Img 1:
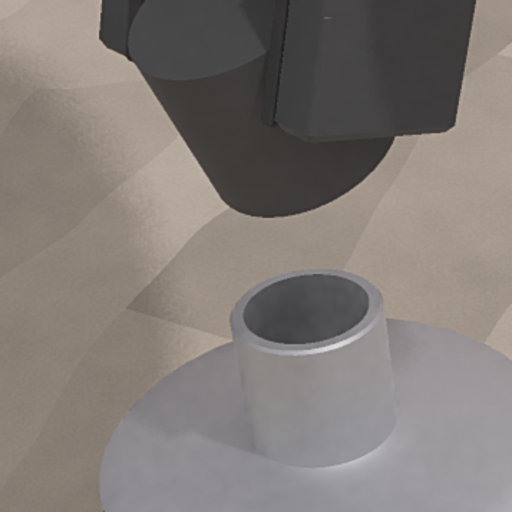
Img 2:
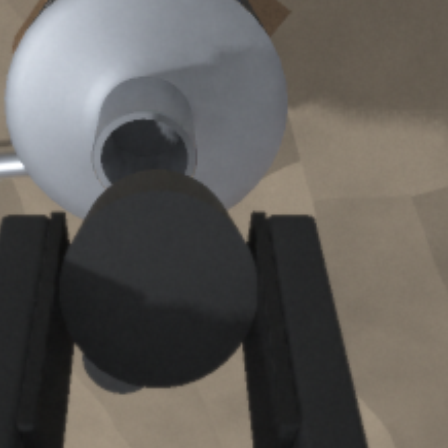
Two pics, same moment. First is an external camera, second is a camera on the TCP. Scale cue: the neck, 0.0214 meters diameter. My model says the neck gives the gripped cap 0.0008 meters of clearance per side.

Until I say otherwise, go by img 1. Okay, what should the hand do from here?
Tilt the gripped cap's rear end 17° right and 12° to the far side, pivoting on its leading end. Move the gripped cap 3.2 mm left and 5.4 mm to the near side. Then push it straight on.
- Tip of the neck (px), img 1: (306, 308)
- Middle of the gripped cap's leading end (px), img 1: (306, 144)
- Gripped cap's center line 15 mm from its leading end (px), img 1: (259, 60)
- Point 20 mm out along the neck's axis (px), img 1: (287, 180)
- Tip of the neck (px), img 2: (144, 159)
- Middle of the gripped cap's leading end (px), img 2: (157, 246)
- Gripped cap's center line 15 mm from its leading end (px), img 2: (158, 271)
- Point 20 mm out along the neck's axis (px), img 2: (142, 212)
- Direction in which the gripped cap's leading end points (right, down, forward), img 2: [-0.01, -0.03, 1.00]
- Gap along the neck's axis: 22.1 mm
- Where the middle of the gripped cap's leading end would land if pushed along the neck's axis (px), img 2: (157, 184)
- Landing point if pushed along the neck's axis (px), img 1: (325, 284)
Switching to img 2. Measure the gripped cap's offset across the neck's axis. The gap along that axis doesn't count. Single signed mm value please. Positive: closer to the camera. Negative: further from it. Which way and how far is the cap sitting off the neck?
-5.6
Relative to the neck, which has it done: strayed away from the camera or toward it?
away
